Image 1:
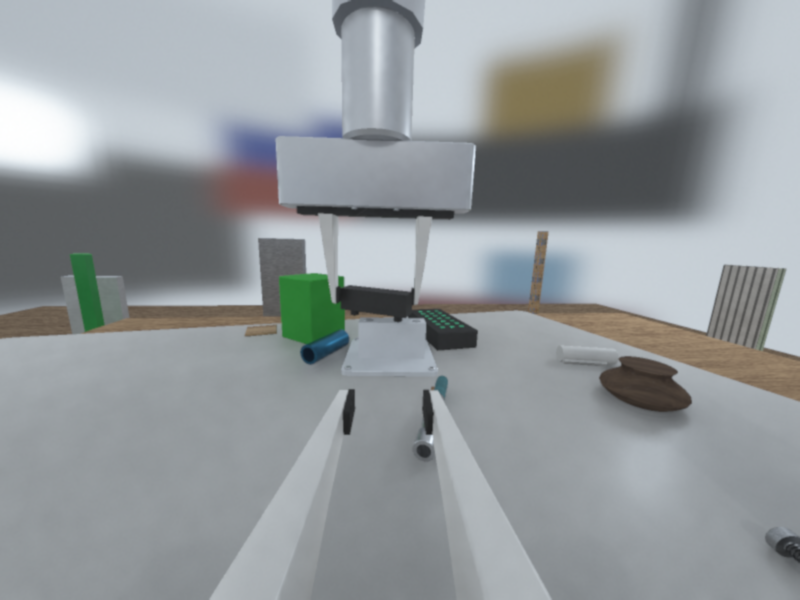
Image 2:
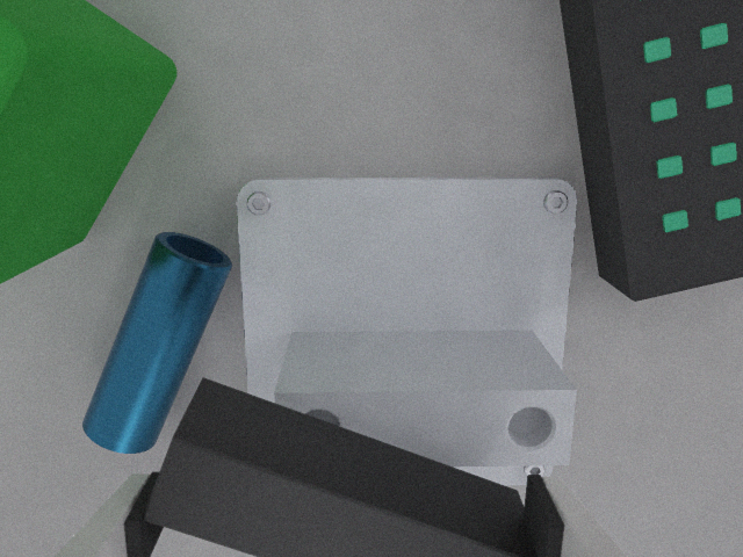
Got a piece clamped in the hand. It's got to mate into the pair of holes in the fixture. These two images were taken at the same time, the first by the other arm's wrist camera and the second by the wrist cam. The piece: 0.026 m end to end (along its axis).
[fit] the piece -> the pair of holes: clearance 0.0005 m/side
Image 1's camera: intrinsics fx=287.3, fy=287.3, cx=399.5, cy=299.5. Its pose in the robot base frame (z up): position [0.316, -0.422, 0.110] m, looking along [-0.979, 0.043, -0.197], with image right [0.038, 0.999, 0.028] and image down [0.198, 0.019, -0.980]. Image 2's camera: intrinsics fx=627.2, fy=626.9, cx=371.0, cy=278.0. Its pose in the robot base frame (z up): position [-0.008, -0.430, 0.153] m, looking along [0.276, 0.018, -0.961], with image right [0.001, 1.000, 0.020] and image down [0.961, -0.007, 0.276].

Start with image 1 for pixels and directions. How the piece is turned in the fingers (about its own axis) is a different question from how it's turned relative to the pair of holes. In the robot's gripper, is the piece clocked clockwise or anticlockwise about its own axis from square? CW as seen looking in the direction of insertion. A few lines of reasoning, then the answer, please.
Across its leading end, its midline runs from [351, 314] to [401, 321]
Square in the fingers, that would run from [347, 317] to [403, 318]
So it's rolled about 22° clockwise
So: clockwise

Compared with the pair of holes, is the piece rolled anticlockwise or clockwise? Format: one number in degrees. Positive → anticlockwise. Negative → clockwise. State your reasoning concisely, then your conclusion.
Across its leading end, its midline runs from [351, 314] to [401, 321]
Matched to the pair of holes, that would run from [347, 317] to [403, 318]
So it's rolled about 23° clockwise
So: -23

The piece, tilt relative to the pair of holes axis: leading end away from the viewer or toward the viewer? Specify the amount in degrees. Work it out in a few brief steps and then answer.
If it were straight, the piece would be seen about 75° from end-on
It's seen about 72° from end-on
Its back end leans 75 - 72 = 3° toward the viewer, so its leading end points away from the viewer
So: away, 3 degrees

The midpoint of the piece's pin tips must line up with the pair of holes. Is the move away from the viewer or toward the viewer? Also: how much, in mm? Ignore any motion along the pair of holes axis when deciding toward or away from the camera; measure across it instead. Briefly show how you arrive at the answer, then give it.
Image 1: leading end at [375, 317], pair of holes at [392, 320]
Image 2: leading end at [350, 450], pair of holes at [425, 430]
Let g be the gap along the axis, d the offset away from image 1's camera, and s the offset to the right in image 1
s ≈ -15.4 mm
In image 1 it looks 2.1 mm out along the axis: 0.96 g + 0.27 d + 0.01 s = 2.1
In image 2 it looks 1.2 mm out along the axis: 0.5 g - 0.85 d + 0.16 s = 1.2
Solving: g = 3.1 mm, d = -2.5 mm
So: away, 2.5 mm
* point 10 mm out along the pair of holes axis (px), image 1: [392, 309]
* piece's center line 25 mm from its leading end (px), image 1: [375, 291]
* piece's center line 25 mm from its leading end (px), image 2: [348, 539]
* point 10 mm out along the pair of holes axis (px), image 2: [430, 456]
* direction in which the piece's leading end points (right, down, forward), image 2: [-0.02, -0.32, 0.95]
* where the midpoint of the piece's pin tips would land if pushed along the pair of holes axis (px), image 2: [350, 442]
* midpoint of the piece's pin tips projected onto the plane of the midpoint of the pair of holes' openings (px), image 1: [375, 320]

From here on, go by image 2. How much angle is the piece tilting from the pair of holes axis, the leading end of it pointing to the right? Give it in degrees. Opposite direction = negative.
0
